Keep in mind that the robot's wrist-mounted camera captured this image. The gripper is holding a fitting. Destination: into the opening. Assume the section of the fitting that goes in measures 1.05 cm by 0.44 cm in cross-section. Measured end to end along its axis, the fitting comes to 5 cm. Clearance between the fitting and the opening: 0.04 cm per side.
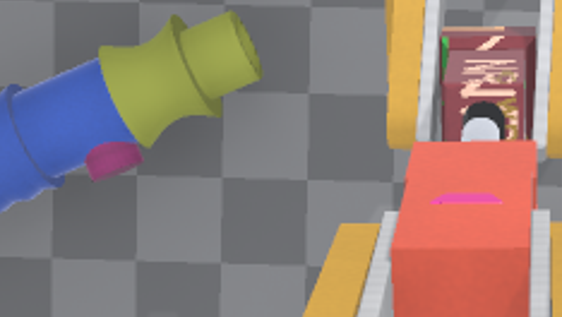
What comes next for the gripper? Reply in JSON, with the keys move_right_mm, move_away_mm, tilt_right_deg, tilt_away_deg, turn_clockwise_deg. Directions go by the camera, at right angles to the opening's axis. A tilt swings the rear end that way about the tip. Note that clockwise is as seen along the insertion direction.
{"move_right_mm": 0.2, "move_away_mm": 0.0, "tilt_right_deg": 0, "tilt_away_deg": 0, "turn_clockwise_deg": 0}
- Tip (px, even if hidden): (481, 158)
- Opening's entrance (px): (484, 145)
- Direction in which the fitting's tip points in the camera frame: [0.01, -0.36, 0.93]
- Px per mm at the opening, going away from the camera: 7.8
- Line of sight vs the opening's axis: 18°
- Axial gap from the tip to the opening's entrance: 5 mm
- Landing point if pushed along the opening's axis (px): (483, 145)
